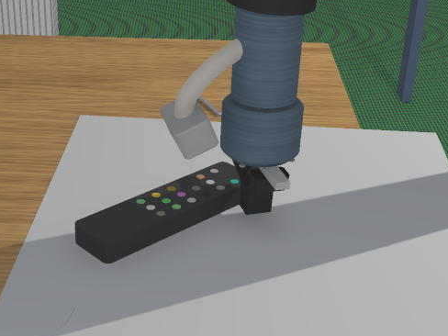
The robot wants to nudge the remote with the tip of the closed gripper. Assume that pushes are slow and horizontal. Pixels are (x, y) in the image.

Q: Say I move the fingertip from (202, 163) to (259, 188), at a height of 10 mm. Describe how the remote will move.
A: It slides, and turns clockwise by about 30° (seen from above).
